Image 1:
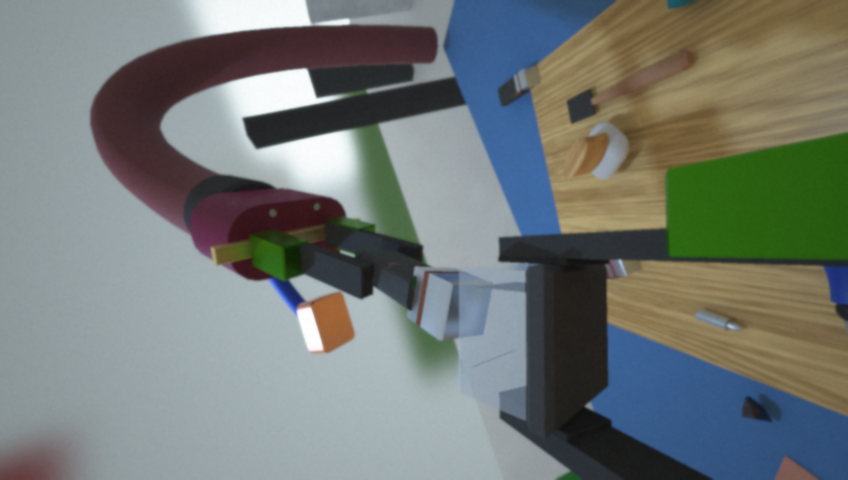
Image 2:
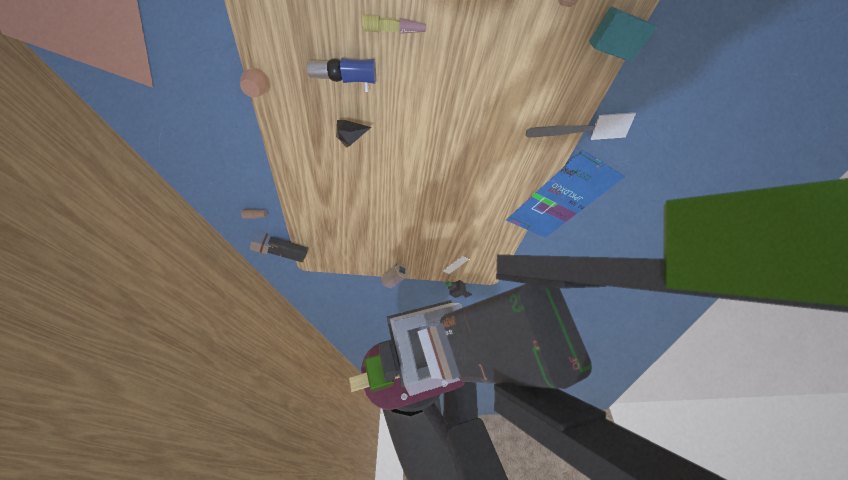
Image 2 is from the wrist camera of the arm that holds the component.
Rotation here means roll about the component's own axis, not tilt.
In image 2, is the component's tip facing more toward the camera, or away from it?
Away
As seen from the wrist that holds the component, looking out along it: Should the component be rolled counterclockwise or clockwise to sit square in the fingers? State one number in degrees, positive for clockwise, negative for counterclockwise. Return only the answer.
13.6
